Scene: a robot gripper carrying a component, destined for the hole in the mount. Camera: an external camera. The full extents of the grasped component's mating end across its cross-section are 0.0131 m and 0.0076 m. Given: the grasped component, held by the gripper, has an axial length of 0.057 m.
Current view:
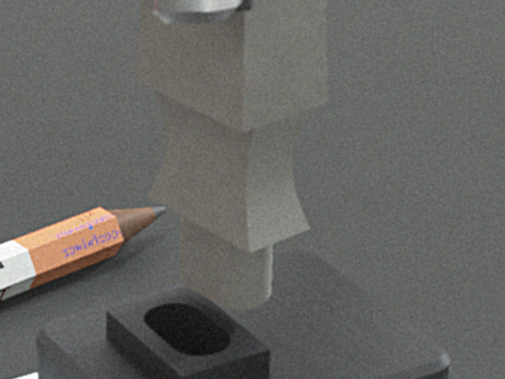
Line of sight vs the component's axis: 61°
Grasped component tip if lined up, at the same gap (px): (187, 311)
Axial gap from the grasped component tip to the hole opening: 2.5 mm
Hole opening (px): (186, 329)
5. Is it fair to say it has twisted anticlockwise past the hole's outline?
Yes
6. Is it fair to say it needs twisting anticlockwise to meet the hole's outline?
No
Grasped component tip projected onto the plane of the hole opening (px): (224, 304)
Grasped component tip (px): (224, 287)
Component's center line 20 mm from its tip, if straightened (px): (229, 143)
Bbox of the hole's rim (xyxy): [143, 303, 231, 356]
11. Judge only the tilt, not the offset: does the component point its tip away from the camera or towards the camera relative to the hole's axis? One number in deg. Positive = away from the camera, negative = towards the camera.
-1
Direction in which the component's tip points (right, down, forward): [0.02, 0.86, 0.52]
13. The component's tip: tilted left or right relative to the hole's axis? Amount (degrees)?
0°
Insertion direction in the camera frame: [0.01, 0.85, 0.52]
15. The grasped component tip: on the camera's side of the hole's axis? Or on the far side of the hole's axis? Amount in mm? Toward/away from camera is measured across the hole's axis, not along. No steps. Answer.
6.3 mm to the far side
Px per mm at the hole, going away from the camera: 4.2
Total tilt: 1°
